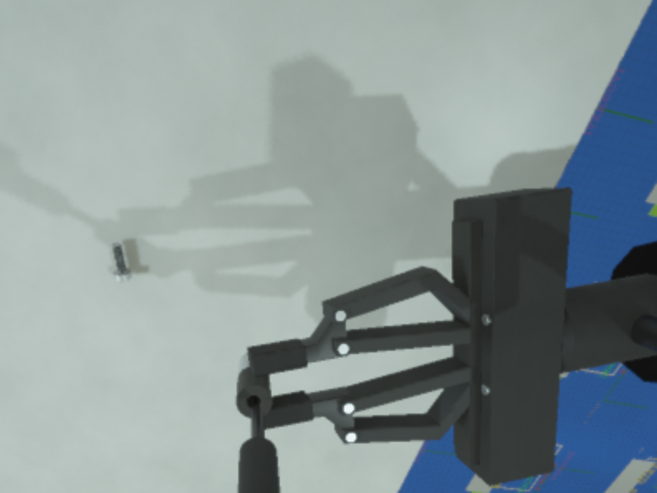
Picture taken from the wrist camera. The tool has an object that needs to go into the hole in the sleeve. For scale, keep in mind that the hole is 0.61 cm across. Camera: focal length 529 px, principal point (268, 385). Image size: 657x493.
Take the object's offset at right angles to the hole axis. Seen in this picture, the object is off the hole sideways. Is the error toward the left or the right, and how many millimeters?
Toward the right, 1.3 mm

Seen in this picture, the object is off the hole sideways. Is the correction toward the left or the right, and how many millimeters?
Toward the left, 1.3 mm

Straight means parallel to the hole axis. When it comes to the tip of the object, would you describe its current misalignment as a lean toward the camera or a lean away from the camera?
Toward

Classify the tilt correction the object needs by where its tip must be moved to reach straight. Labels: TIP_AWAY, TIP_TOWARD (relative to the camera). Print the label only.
TIP_AWAY
